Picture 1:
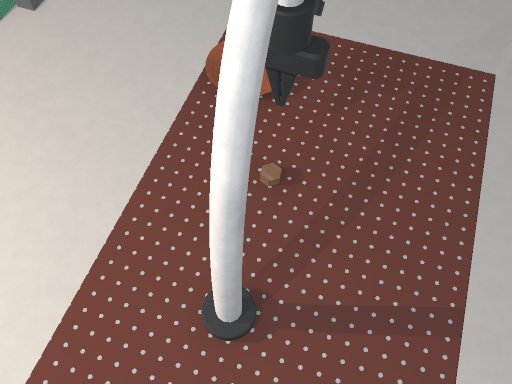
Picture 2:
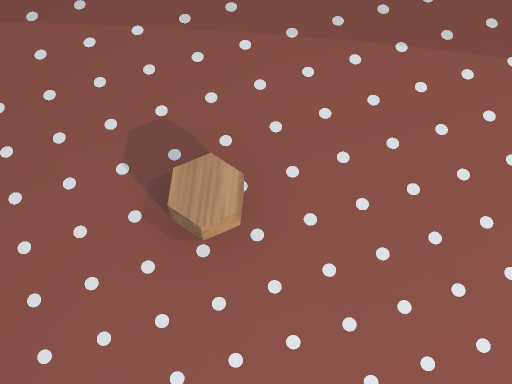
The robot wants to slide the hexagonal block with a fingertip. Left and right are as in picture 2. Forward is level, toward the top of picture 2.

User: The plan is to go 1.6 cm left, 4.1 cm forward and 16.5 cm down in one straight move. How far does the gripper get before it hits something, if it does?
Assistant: All the way
